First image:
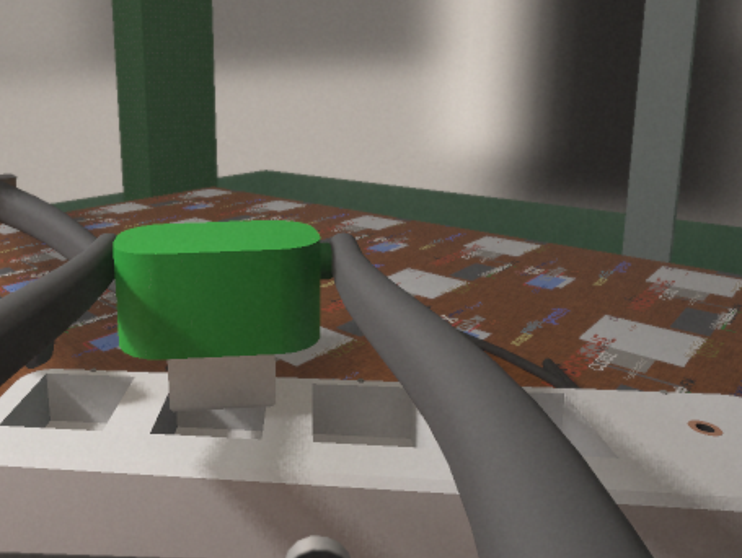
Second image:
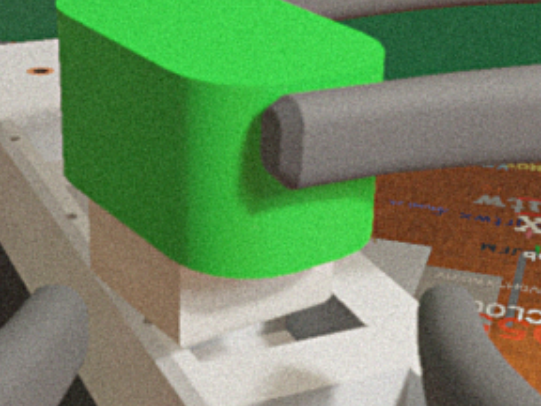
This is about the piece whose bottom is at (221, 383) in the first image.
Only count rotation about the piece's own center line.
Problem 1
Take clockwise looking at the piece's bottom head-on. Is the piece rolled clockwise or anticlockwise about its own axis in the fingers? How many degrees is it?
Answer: Clockwise, 6°

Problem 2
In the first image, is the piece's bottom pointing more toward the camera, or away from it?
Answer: Away

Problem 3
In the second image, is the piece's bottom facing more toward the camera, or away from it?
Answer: Away

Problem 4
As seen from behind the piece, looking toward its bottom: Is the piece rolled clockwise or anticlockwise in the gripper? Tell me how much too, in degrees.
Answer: Anticlockwise, 6°
